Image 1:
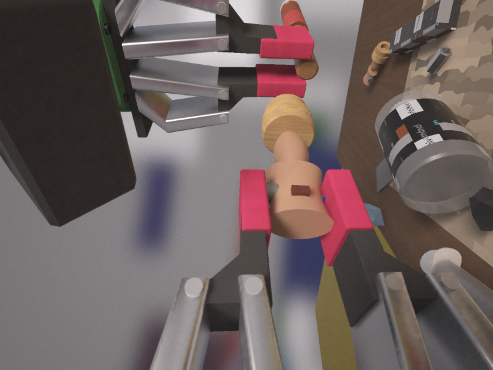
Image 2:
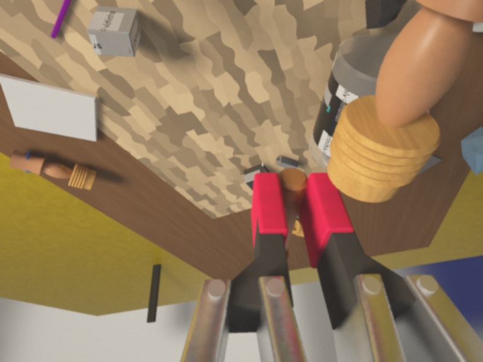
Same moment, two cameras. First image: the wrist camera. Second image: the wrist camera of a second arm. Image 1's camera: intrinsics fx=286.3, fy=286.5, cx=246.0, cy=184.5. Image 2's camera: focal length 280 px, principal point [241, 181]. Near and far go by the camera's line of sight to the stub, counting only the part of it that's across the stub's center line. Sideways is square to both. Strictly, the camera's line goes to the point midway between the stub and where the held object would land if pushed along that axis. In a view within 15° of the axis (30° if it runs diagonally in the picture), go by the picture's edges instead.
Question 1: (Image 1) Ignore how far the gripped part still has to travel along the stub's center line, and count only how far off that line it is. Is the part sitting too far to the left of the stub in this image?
Yes

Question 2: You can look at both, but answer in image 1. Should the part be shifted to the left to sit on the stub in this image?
No

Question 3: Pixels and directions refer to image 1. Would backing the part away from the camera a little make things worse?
Yes
